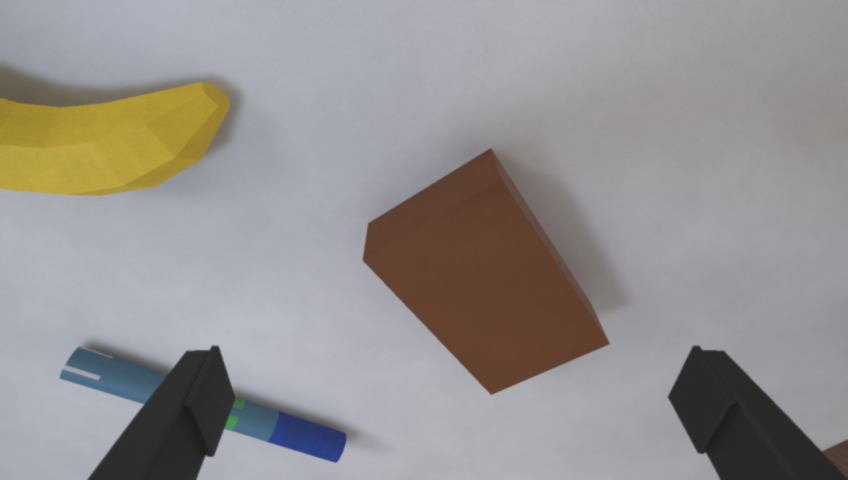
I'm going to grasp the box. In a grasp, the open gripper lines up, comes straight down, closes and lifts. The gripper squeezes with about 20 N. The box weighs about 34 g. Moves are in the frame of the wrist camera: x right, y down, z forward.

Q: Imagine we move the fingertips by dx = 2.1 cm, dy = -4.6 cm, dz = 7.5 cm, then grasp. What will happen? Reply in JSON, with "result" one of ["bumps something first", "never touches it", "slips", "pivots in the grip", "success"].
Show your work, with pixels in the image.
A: Open fingertips: [368, 191] and [626, 194]
Their height above the table: 0.7 cm
Way in: clear.
The fingers overlap it by 1.8 cm from their tips.
They meet a corner or a slope.
That's too steep for friction to hold.
Answer: {"result": "slips"}
